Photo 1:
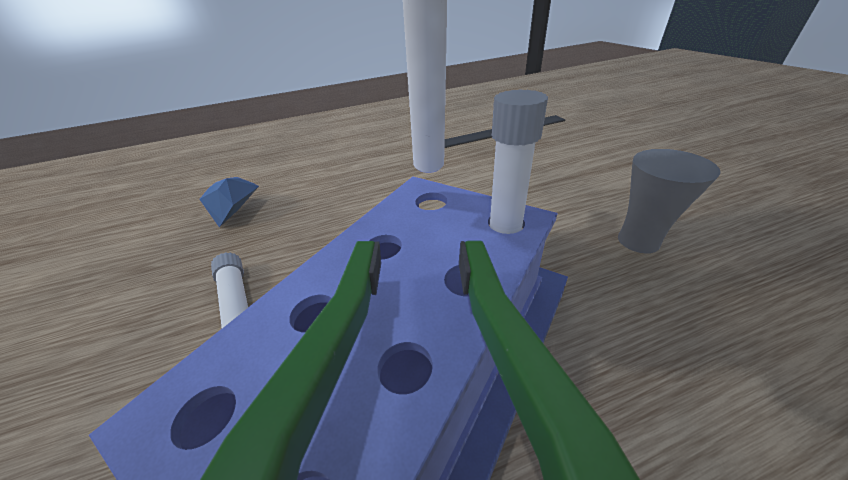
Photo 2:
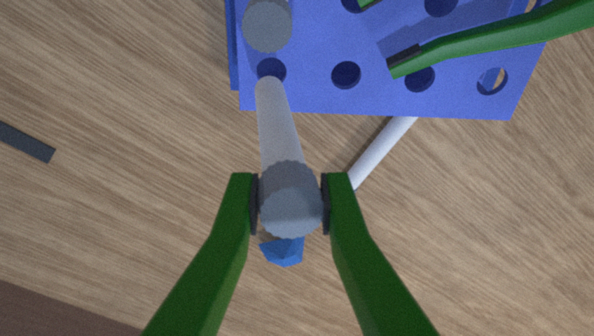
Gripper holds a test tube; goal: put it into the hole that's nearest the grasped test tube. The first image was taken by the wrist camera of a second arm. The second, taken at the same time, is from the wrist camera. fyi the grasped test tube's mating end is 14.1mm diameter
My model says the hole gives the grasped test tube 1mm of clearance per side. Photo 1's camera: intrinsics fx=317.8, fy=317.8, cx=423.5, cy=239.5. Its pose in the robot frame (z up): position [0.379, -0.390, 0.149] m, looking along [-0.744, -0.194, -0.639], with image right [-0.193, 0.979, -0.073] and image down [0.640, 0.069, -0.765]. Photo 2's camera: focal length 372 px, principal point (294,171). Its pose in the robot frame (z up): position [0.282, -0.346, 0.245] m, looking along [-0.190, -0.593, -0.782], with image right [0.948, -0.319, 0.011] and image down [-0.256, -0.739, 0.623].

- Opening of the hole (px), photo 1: (431,201)
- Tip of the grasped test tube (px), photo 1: (428,164)
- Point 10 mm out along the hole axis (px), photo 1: (430,183)
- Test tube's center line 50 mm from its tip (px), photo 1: (425,42)
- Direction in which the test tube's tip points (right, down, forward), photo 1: [0.03, 0.66, 0.75]
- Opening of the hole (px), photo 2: (271,72)
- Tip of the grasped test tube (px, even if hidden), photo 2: (269,89)
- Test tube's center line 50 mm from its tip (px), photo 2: (278,136)
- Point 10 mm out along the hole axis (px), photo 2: (270,80)
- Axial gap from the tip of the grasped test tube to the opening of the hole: 20 mm
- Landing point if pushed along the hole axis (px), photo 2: (270,72)
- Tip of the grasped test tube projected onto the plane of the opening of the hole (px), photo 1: (431,200)
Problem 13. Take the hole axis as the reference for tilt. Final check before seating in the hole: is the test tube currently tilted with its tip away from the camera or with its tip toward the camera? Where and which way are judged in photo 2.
It is tilted with its tip 7.1° away from the camera.
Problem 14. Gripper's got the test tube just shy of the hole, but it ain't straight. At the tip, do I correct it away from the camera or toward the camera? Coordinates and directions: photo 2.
Toward
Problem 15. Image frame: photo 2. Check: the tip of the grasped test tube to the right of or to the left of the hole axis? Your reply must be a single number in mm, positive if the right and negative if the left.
0
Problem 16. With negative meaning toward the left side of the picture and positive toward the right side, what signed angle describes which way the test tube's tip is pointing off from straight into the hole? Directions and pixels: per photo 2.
-5.5°
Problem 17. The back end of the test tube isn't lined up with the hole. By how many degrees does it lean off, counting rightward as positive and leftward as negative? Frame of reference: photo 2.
+5.5°
